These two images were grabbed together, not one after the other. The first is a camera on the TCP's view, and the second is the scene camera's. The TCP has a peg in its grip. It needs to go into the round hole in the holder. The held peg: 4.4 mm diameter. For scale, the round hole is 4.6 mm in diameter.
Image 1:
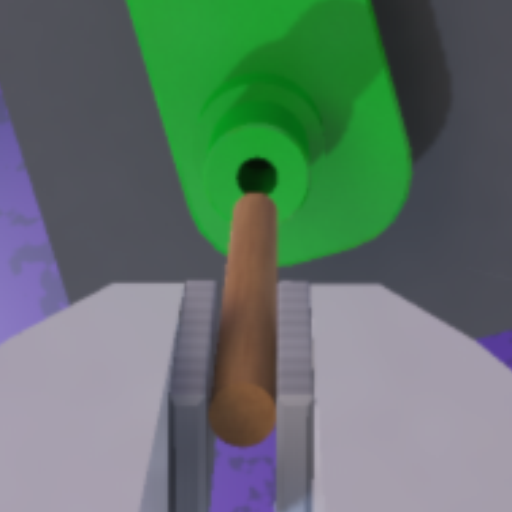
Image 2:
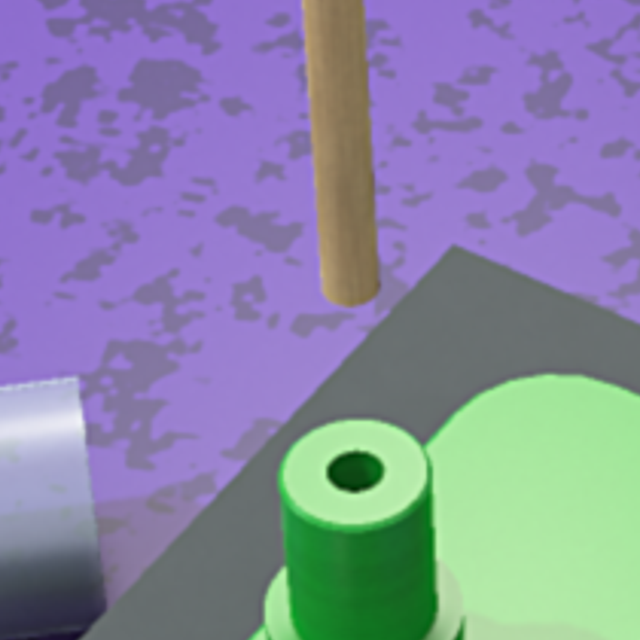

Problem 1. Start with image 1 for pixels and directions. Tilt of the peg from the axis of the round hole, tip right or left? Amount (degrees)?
0°
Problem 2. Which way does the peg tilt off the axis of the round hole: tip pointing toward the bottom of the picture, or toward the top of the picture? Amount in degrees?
0°
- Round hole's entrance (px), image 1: [257, 177]
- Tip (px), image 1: [255, 214]
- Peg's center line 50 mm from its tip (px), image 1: [244, 389]
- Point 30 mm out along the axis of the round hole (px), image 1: [252, 247]
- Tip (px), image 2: [350, 286]
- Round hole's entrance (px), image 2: [355, 471]
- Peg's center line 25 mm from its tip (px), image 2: [335, 31]
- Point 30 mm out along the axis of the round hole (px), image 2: [337, 186]
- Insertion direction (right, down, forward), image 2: [0.01, 0.75, 0.66]
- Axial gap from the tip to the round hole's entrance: 20 mm
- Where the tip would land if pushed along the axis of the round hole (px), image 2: [362, 468]
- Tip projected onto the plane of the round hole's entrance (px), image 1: [258, 172]
